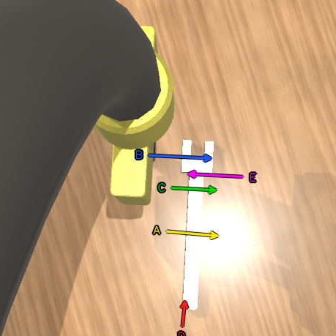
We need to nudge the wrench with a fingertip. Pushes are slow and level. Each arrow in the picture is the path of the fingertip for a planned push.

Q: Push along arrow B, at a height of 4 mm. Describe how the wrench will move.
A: It slides, and turns clockwise by about 20° (seen from above).
